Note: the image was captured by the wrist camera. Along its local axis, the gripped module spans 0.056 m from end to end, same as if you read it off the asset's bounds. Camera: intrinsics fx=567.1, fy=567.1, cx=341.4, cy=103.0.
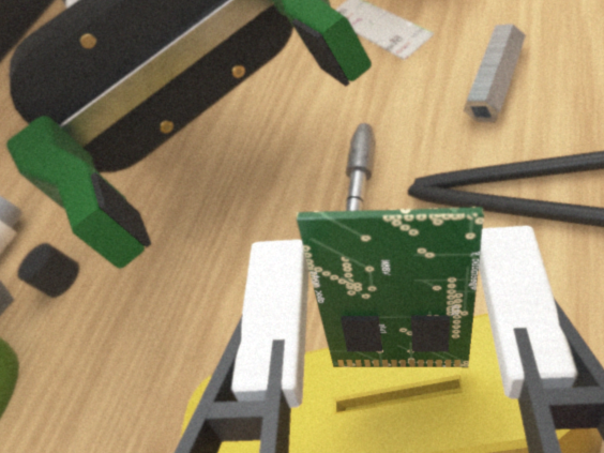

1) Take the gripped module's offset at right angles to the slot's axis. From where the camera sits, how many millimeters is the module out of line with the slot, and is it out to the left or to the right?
5 mm, to the right
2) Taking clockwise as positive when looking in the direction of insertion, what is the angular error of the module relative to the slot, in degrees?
2°
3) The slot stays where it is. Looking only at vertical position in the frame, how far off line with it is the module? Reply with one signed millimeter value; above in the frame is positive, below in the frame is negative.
+3 mm
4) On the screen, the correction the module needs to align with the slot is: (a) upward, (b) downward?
(b) downward
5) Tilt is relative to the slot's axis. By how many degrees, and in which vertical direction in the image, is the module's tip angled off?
2° down
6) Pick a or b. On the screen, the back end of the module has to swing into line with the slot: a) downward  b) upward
a
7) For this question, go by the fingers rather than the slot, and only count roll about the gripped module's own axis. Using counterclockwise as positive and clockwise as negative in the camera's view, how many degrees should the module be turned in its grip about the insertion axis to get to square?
+3°
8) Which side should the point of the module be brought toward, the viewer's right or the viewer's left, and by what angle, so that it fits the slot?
The viewer's right, 20°
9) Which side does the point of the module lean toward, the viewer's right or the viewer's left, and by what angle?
The viewer's left, 20°
